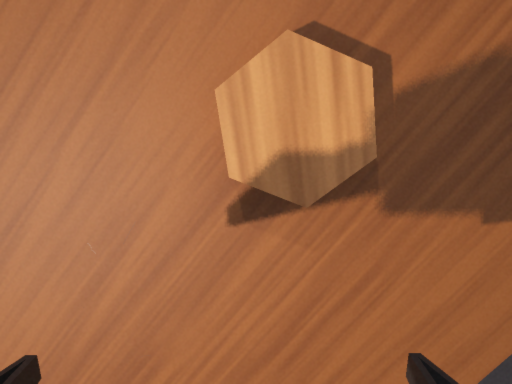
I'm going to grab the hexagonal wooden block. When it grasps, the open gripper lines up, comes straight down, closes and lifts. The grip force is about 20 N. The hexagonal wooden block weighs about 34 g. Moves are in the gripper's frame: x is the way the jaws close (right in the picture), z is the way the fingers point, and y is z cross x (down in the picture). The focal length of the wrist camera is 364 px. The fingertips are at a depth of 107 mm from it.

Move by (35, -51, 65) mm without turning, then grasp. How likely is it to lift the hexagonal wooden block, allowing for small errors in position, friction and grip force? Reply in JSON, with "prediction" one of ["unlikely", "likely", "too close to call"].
{"prediction": "too close to call"}
